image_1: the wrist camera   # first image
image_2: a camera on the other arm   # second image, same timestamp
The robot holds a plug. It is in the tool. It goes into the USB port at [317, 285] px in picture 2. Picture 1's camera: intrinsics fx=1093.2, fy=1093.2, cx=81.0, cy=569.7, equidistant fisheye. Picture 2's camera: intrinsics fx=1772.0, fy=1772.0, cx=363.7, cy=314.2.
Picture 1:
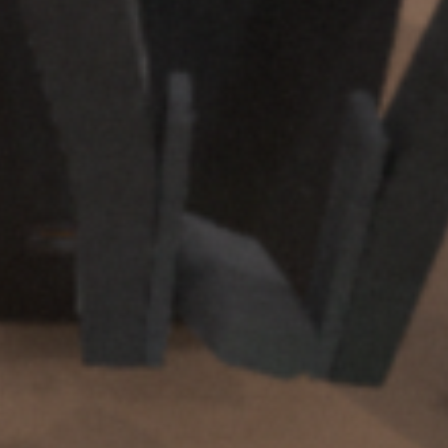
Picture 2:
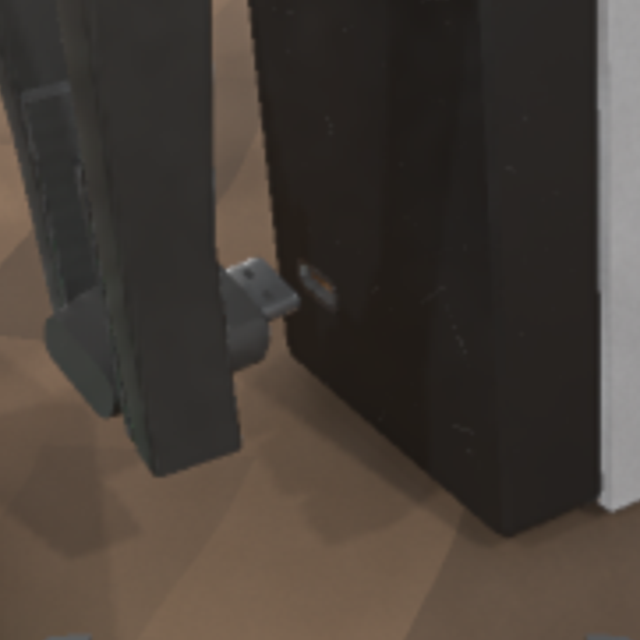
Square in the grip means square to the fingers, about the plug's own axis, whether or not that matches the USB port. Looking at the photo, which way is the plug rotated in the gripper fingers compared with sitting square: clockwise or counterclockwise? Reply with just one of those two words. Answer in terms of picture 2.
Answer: clockwise

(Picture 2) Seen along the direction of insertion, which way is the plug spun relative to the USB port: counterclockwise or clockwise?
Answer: It's spun clockwise.

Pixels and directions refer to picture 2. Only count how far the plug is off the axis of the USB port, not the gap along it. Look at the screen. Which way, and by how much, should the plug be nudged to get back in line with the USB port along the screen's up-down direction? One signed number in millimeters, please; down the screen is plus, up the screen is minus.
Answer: +2 mm

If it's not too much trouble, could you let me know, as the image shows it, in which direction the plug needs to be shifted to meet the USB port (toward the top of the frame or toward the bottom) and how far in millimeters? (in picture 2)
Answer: Toward the bottom of the frame, 2 mm

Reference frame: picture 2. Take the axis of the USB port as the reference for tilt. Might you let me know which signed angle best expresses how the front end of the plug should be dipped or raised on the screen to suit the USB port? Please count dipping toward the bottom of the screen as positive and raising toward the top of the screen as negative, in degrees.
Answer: +3.4°

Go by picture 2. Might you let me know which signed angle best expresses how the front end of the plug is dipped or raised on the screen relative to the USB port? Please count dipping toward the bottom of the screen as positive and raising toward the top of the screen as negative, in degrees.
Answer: -3.4°

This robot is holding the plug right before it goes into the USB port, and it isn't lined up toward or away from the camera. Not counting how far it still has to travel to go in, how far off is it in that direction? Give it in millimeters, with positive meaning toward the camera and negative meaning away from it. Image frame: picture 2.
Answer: +18 mm

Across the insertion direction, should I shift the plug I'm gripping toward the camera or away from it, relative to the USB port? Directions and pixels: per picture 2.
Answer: I should shift it away from the camera.

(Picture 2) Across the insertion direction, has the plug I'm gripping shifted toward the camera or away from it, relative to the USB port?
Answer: It has shifted toward the camera.

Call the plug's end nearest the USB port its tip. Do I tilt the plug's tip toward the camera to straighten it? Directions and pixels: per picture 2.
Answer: Yes.

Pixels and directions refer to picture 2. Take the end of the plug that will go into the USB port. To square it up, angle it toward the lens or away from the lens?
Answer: Toward the lens
